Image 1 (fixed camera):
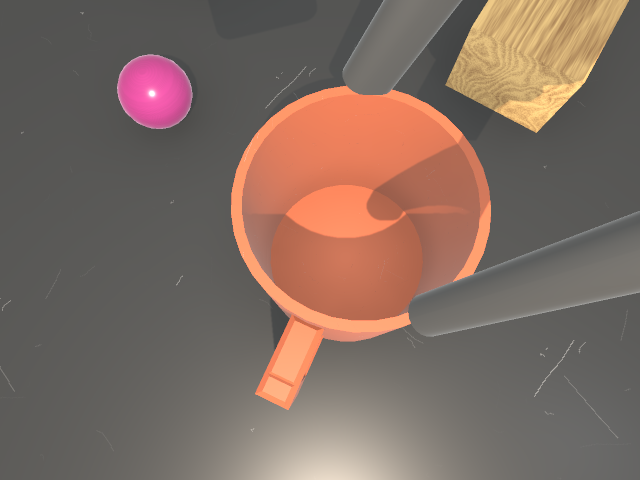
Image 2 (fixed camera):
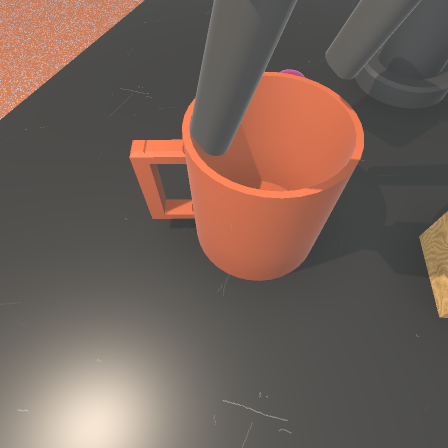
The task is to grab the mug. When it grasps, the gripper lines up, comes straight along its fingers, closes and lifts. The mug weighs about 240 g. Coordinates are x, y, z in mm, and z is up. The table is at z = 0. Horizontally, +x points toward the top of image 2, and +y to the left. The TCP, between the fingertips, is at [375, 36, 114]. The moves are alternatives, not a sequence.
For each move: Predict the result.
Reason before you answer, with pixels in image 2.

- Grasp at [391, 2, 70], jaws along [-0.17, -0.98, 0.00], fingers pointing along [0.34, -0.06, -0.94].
Open fingertips: [272, 141] and [383, 155]
Their height above the table: 70 mm
Way in: clear.
The fingers overlap it by 25 mm from their tips.
Width at the pads: 6 mm
Once gripped, the pads press on it about 10° from head-on.
Weight: about 240 g
Center of mass: [251, 193]
The pads can hold that.
Answer: It's held firmly, and lifts cleanly.

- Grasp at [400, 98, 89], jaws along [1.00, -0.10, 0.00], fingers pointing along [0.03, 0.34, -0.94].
Open fingertips: [129, 151] and [157, 73]
Their height above the table: 89 mm
Way in: clear.
Between the pads: nothing. They close 7 mm short of it.
Answer: The fingers miss it, and close on air.

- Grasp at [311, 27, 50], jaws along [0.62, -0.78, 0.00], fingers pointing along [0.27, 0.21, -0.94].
Open fingertips: [242, 349] and [334, 270]
Their height above the table: 50 mm
Way in: clear.
Between the pads: nothing. They close 16 mm to the side of it.
Answer: The fingers miss it, and close on air.

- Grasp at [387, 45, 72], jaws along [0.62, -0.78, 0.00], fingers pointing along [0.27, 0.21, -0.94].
Open fingertips: [203, 178] and [288, 127]
Their height above the table: 72 mm
Way in: a finger hits the mug at [210, 177].
Answer: A finger hits the mug on the way in.

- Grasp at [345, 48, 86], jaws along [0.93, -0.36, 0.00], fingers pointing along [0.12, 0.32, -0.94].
Open fingertips: [222, 262] and [268, 153]
Their height above the table: 86 mm
Way in: clear.
The fingers overlap it by 9 mm from their tips.
Width at the pads: 3 mm
Once gripped, the pads press on it head-on.
Weight: about 240 g
Center of mass: [251, 193]
The pads can hold that.
Answer: It's held firmly, and lifts cleanly.

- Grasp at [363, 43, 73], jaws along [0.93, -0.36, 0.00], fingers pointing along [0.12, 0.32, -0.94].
Open fingertips: [234, 235] and [272, 145]
Their height above the table: 73 mm
Way in: clear.
The fingers overlap it by 23 mm from their tips.
Width at the pads: 4 mm
Once gripped, the pads press on it head-on.
Weight: about 240 g
Center of mass: [251, 193]
The pads can hold that.
Answer: It's held firmly, and lifts cleanly.

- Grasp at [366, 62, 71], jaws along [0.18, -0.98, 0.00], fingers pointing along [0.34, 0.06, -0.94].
Open fingertips: [155, 193] and [273, 176]
Their height above the table: 71 mm
Way in: clear.
The fingers overlap it by 24 mm from their tips.
Width at the pads: 13 mm
Once gripped, the pads press on it head-on.
Weight: about 240 g
Center of mass: [251, 193]
The pads can hold that.
Answer: It's held firmly, and lifts cleanly.

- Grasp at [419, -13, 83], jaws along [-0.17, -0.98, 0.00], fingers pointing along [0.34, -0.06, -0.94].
Open fingertips: [299, 89] and [408, 101]
Their height above the table: 83 mm
Way in: a finger hits the mug at [300, 81].
Answer: A finger hits the mug on the way in.
